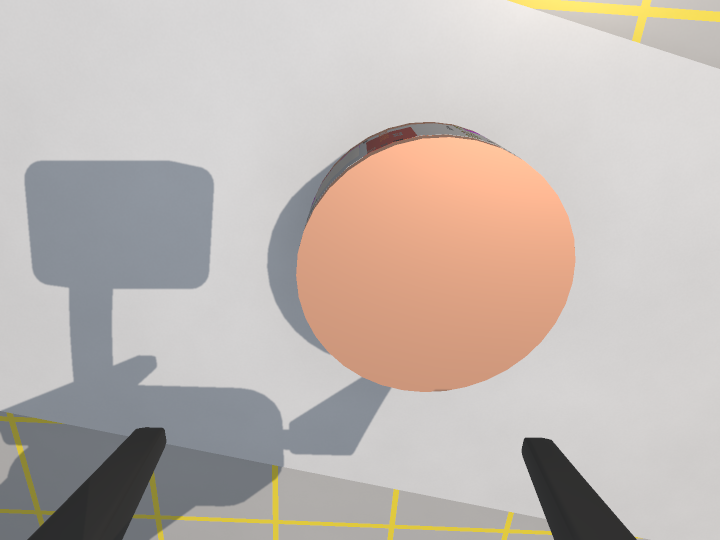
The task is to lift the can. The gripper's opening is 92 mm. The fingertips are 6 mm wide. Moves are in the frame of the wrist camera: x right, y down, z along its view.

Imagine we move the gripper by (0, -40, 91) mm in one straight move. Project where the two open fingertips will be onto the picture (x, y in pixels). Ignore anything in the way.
(247, 275) and (453, 282)

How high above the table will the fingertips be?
-26 mm

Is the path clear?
No.

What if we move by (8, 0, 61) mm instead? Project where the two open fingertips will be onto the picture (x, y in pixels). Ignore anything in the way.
(249, 380) and (488, 387)
